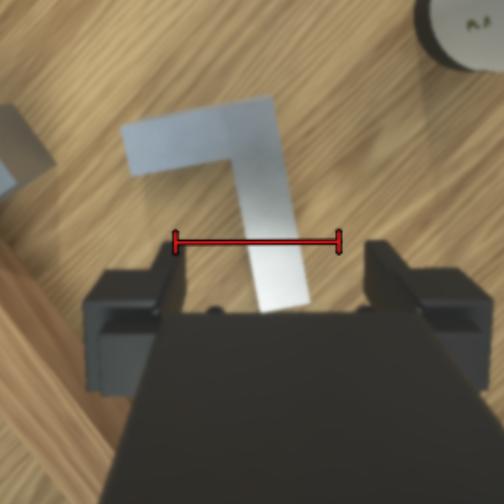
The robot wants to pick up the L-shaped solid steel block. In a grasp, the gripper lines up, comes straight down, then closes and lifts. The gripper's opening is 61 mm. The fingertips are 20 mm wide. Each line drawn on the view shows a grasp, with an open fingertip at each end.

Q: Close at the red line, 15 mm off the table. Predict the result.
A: It's held firmly, and lifts cleanly.
